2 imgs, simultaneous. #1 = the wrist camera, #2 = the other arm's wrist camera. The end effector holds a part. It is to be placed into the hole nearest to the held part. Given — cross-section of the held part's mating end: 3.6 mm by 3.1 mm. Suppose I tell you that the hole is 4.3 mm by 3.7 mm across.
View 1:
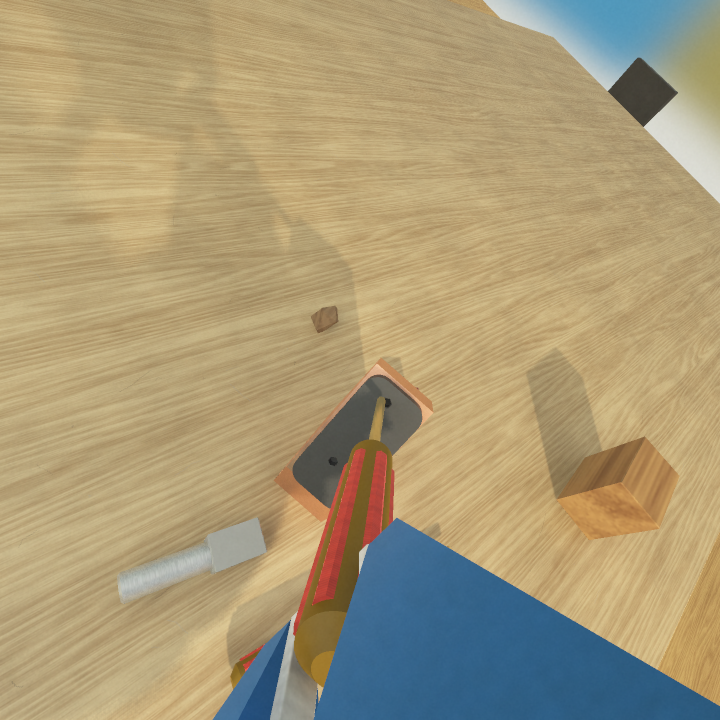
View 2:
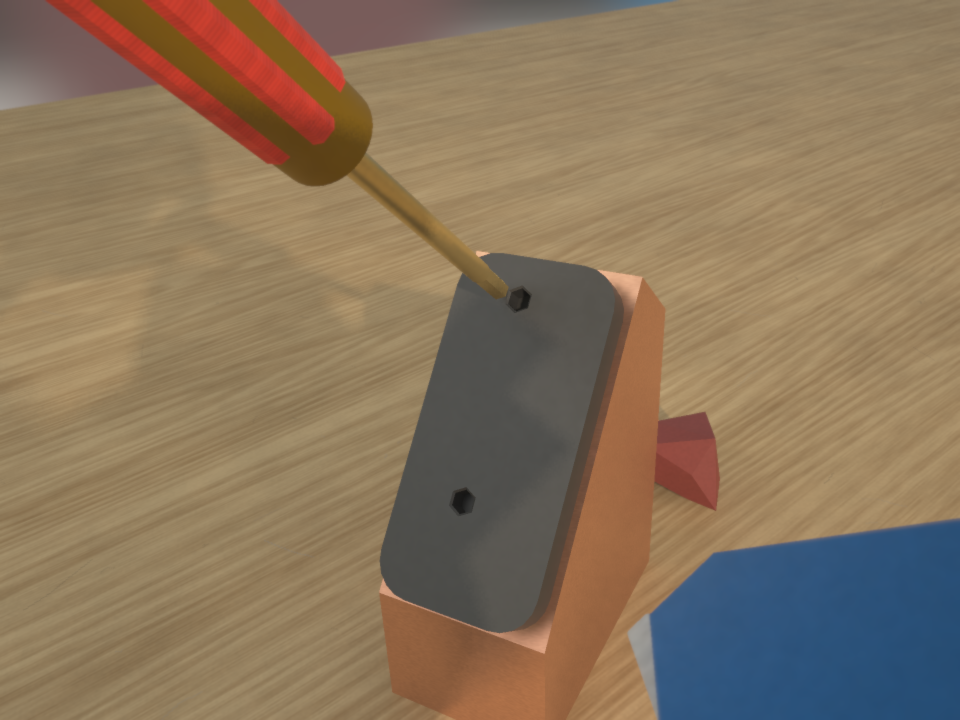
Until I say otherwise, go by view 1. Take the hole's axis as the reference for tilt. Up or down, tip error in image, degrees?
Up 2°
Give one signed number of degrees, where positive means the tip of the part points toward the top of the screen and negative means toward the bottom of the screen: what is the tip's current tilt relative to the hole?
2
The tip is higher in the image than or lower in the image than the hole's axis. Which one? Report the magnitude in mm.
1.9 mm higher
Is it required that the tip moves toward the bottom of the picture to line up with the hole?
yes
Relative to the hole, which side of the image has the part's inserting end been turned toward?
Left
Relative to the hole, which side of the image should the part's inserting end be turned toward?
Right
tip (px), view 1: (381, 400)
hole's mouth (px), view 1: (386, 403)
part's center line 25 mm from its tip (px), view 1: (378, 419)
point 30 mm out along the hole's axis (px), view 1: (379, 424)
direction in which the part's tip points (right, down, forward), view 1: [0.10, -0.18, 0.98]
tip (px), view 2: (499, 290)
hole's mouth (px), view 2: (518, 299)
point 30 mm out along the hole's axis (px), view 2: (444, 238)
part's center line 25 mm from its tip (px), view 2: (443, 241)
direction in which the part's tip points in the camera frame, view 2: [0.34, 0.21, 0.92]
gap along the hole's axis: 2.9 mm
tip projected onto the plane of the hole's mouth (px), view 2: (505, 295)
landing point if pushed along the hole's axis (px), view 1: (382, 398)
